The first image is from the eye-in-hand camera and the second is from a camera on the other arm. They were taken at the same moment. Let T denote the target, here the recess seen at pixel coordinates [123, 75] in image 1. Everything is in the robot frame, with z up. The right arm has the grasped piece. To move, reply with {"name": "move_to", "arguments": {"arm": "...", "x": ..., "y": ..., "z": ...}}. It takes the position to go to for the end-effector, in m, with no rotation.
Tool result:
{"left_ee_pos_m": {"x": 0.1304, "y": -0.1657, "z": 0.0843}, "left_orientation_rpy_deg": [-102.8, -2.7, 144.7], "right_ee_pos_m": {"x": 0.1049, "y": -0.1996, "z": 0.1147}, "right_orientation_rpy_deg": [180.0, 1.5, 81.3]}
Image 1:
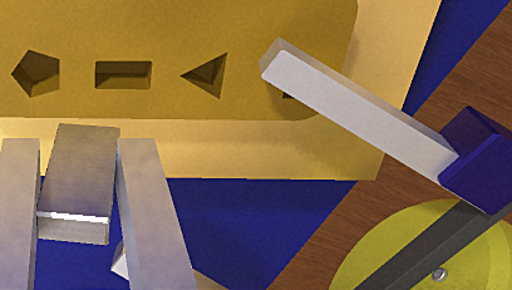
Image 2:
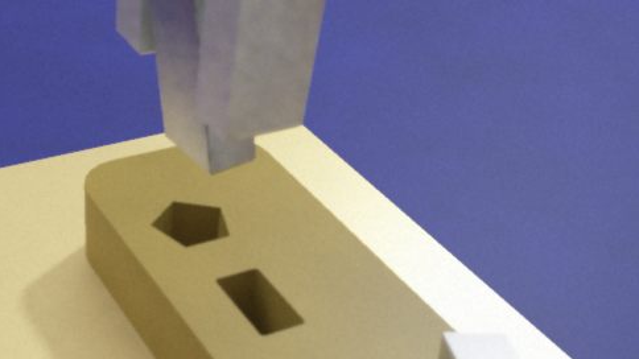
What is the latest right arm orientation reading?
[180.0, 1.5, 81.3]
